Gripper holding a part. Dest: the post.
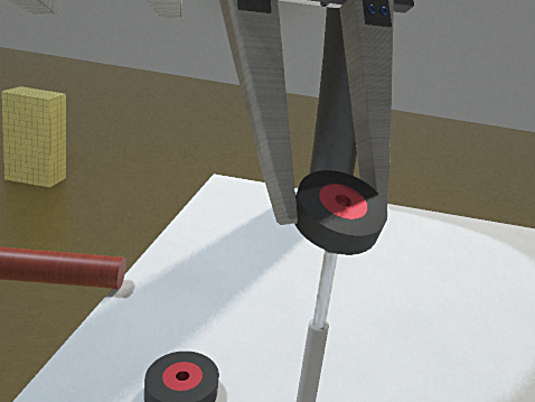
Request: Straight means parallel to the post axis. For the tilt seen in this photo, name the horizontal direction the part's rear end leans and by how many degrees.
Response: Right, 10.5°
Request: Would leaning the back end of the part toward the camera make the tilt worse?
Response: Yes
